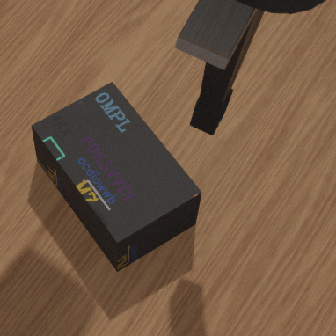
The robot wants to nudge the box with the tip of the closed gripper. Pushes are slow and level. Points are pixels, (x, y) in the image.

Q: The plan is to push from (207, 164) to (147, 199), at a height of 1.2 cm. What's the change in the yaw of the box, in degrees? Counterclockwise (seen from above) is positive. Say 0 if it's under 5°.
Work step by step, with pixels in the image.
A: In the image, it goes mostly left.
The center of mass is at (114, 175).
The push's line passes below the center of mass.
Pushing left, below the center of mass, turns it clockwise.
Answer: -24
